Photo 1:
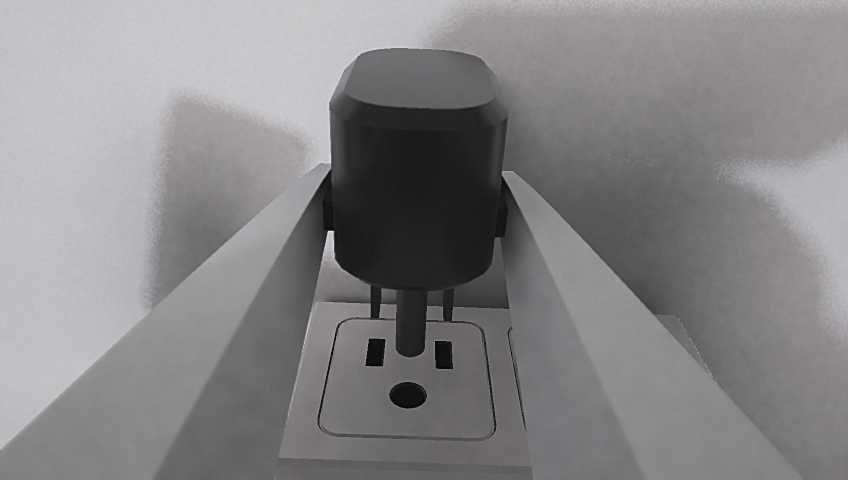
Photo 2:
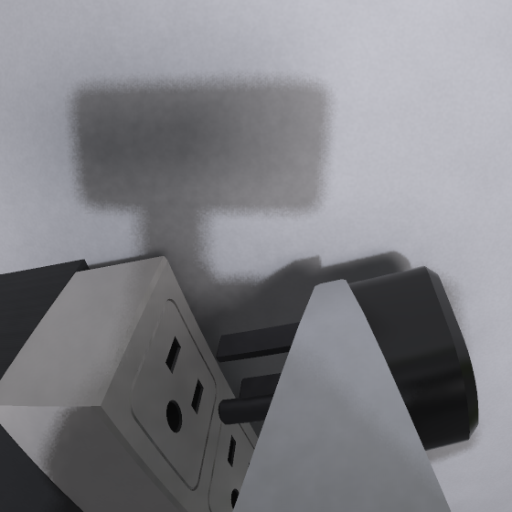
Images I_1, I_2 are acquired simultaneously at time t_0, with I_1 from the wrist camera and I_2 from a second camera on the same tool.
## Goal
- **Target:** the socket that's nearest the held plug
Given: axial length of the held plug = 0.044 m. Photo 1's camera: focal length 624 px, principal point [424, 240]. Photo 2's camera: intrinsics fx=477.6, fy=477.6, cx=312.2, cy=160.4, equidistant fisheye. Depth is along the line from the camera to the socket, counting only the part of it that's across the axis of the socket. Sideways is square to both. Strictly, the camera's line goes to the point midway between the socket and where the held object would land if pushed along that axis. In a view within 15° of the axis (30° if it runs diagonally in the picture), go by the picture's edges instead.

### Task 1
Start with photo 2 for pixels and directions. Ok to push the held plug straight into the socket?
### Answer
Yes. It's lined up and straight, so guide it straight in.
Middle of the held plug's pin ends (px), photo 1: [410, 328]
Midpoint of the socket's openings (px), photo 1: [409, 371]
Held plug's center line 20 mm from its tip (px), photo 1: [414, 225]
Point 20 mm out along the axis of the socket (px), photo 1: [412, 278]
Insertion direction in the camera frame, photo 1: [-0.04, 0.87, 0.49]
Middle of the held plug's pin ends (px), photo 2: [226, 389]
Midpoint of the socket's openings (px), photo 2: [180, 394]
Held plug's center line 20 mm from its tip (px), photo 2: [329, 374]
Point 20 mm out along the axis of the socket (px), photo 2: [277, 382]
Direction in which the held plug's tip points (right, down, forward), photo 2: [-0.97, 0.23, 0.09]
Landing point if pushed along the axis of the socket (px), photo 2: [180, 394]
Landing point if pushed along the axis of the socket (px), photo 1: [409, 371]
